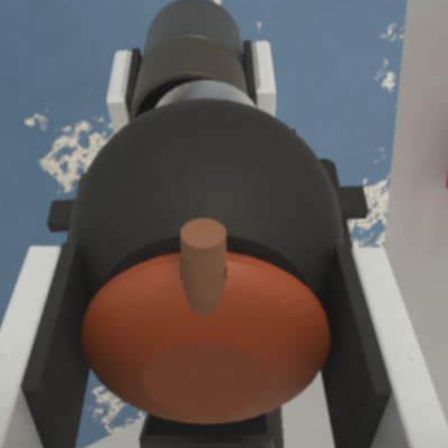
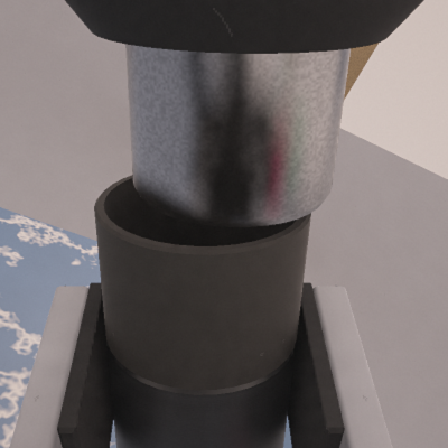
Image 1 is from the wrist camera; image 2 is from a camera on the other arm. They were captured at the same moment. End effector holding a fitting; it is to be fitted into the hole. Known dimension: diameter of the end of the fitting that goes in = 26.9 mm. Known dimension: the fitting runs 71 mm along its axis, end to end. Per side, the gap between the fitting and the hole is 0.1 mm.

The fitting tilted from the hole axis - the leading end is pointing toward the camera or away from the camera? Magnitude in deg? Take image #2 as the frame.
0.0 degrees
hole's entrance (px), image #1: (189, 130)
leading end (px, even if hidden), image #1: (205, 130)
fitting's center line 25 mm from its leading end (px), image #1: (205, 192)
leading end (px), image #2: (231, 186)
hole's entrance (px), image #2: (202, 200)
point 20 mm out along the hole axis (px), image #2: (204, 46)
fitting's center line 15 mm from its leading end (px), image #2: (236, 73)
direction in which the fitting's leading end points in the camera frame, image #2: [-0.01, 0.86, 0.51]
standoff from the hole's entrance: 1.8 mm
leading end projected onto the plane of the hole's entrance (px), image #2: (231, 198)
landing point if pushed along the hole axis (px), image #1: (205, 126)
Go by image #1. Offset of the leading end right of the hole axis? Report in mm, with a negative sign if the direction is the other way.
+3.8
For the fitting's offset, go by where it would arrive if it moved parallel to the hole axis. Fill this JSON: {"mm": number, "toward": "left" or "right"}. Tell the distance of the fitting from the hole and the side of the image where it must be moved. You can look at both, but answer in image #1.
{"mm": 3.8, "toward": "left"}
